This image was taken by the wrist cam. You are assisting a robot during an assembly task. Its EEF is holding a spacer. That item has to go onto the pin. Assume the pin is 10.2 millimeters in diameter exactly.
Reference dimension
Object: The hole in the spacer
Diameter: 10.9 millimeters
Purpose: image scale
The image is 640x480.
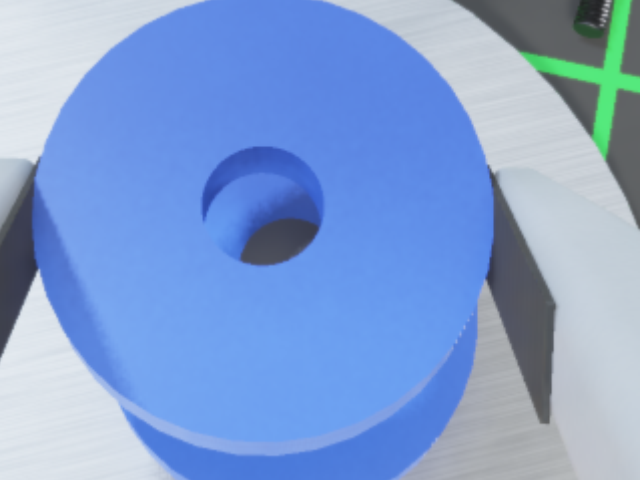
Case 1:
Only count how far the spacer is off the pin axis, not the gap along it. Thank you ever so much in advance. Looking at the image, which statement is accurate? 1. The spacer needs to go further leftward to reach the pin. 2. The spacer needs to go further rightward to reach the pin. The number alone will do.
2
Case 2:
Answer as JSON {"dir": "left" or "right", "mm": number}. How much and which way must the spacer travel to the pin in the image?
{"dir": "right", "mm": 2.7}
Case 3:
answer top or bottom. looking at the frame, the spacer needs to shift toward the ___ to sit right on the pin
bottom
